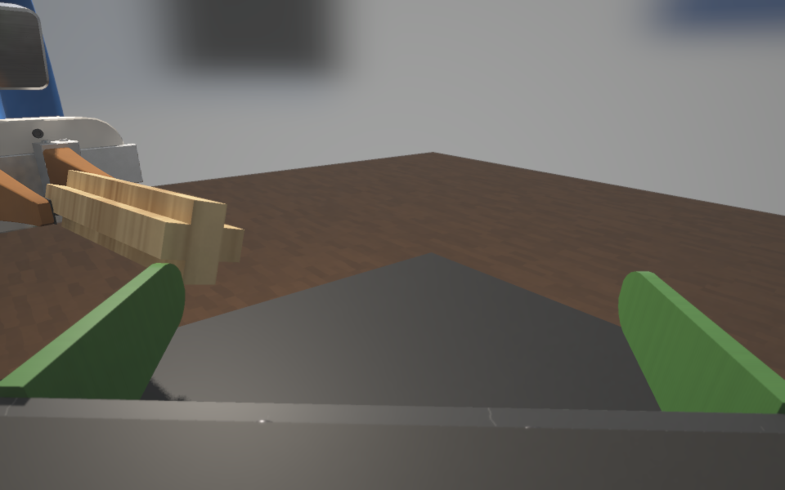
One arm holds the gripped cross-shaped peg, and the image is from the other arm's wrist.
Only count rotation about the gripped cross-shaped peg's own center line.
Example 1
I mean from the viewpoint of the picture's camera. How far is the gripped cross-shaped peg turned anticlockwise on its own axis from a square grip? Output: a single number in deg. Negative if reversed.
-18
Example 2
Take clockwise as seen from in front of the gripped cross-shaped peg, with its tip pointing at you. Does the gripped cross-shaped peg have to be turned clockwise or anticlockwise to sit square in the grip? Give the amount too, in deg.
18 degrees anticlockwise
